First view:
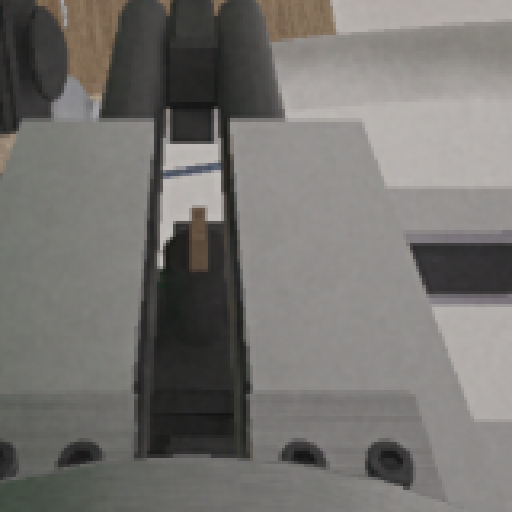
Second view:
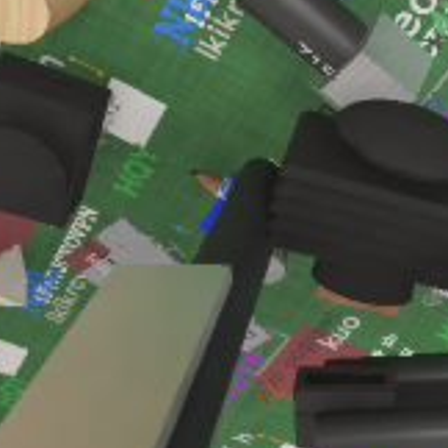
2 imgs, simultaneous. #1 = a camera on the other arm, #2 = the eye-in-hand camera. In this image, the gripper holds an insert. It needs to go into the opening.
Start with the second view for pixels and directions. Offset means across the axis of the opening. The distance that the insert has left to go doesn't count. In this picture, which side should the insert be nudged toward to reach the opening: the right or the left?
It should be nudged toward the left.

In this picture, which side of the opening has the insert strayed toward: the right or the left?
It has strayed toward the right.

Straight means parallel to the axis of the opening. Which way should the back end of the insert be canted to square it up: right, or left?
It should be canted left.

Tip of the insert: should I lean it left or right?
Right.

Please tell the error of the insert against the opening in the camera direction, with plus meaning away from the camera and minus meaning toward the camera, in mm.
-2 mm

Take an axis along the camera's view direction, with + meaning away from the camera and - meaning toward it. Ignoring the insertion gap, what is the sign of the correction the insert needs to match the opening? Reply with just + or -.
+

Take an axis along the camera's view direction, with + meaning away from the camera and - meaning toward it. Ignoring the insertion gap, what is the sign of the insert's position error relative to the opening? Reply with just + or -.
-
